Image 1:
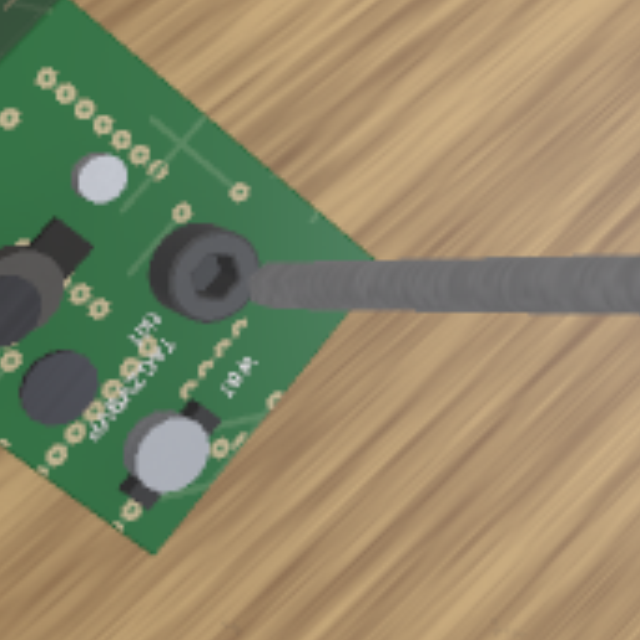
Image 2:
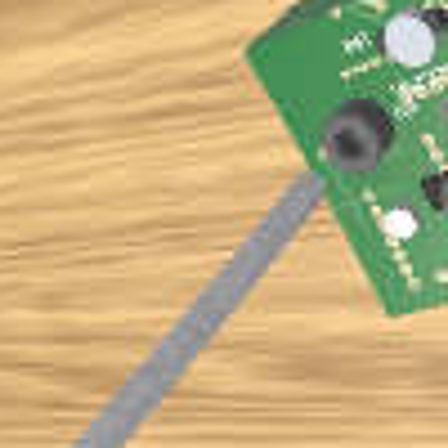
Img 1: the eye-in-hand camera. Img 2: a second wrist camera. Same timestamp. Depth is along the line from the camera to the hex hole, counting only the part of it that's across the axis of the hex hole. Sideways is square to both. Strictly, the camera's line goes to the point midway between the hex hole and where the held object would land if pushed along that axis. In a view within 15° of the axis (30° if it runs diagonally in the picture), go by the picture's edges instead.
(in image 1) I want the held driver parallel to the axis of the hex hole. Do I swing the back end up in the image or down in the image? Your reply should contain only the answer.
down
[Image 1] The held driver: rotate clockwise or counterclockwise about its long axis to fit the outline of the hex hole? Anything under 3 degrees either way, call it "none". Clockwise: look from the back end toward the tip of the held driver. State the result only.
counterclockwise
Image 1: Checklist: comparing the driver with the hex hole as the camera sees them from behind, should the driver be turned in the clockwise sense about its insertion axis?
No
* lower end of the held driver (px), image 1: (267, 285)
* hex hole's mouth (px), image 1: (216, 276)
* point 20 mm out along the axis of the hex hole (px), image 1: (297, 311)
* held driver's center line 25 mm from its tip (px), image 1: (390, 285)
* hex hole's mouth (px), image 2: (349, 145)
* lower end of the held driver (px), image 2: (313, 184)
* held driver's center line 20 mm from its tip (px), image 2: (240, 275)
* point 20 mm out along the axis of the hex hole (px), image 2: (293, 213)
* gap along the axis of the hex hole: 0.011 m
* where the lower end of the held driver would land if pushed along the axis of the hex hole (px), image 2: (343, 147)
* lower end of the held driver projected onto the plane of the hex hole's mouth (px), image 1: (224, 267)
